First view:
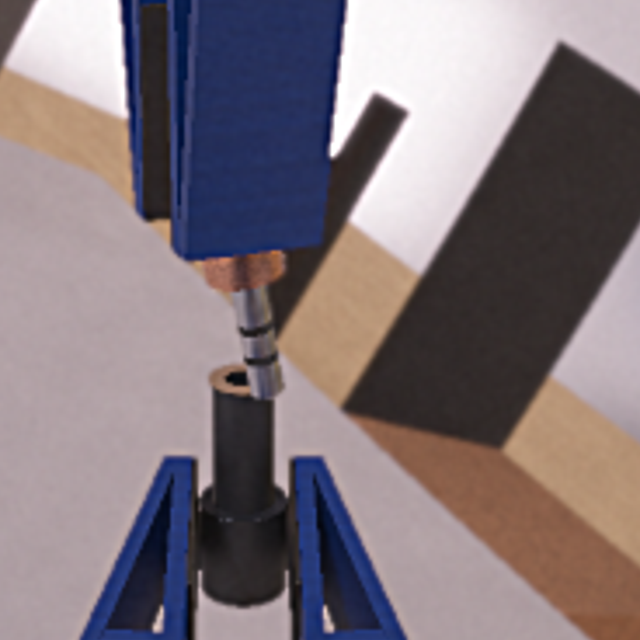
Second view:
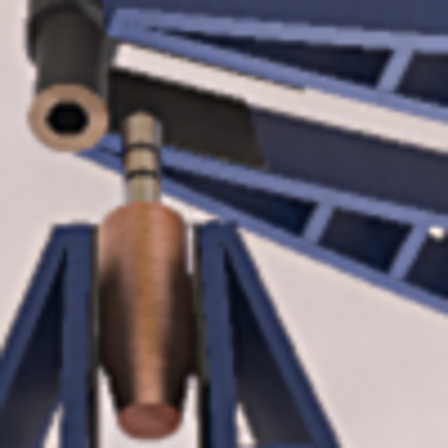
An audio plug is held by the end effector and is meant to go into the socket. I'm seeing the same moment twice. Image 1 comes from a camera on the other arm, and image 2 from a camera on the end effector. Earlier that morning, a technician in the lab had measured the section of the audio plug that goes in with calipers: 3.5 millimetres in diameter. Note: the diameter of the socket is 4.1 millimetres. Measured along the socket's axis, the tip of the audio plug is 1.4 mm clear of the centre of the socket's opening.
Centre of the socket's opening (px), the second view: [67, 118]

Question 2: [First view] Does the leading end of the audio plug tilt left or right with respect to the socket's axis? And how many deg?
10° right
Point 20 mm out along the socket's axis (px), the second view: [61, 241]
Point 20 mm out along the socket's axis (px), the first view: [243, 200]

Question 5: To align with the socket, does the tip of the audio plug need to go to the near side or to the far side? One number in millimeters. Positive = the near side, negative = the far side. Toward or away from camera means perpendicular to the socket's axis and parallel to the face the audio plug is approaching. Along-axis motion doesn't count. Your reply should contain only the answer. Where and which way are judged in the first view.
-6.3
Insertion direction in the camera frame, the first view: [0.00, 0.99, 0.16]

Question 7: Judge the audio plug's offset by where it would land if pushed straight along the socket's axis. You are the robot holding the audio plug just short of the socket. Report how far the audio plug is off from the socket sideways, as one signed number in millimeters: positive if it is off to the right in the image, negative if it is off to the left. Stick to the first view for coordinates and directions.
+2.6 mm

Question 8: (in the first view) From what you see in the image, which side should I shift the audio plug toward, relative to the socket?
The left
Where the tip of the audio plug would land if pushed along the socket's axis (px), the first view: [268, 405]
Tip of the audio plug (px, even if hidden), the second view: [140, 124]
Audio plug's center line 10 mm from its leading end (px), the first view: [251, 308]
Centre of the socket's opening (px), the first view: [243, 378]
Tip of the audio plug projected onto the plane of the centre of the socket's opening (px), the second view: [140, 117]
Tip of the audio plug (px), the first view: [268, 393]

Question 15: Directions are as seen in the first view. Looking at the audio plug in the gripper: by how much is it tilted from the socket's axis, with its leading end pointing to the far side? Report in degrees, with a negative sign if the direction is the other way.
5

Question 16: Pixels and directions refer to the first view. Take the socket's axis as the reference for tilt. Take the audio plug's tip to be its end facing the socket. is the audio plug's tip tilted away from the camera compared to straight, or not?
yes
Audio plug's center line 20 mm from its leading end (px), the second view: [145, 283]
